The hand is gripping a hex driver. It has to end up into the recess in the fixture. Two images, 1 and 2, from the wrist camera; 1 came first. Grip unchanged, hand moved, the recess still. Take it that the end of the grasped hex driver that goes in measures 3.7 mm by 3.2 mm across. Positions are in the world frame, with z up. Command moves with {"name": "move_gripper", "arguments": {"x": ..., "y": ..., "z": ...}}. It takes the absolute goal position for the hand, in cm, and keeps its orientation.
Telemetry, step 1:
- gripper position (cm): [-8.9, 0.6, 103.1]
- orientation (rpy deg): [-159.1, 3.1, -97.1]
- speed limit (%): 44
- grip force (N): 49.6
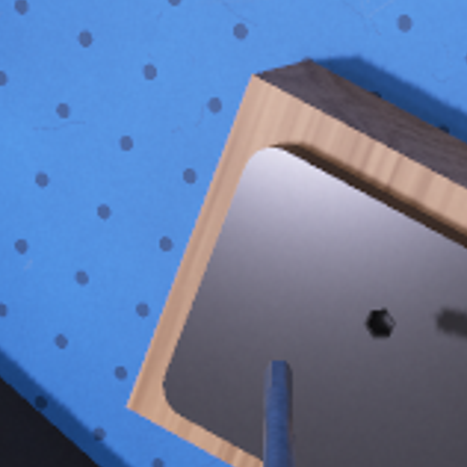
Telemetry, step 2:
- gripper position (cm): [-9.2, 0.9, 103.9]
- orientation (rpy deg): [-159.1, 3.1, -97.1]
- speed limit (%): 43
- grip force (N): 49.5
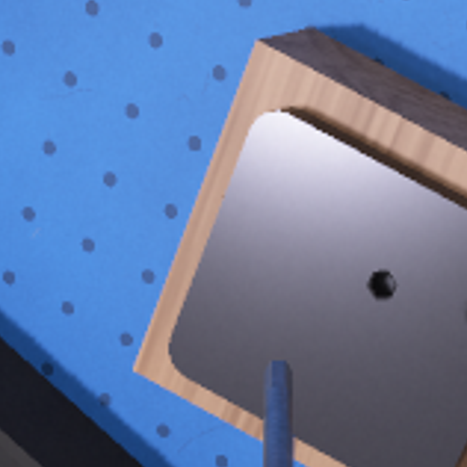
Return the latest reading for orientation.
[-159.1, 3.1, -97.1]
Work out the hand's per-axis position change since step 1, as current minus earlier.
[-0.3, 0.3, 0.8]
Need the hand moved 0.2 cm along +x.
{"name": "move_gripper", "arguments": {"x": -9.0, "y": 0.9, "z": 103.9}}
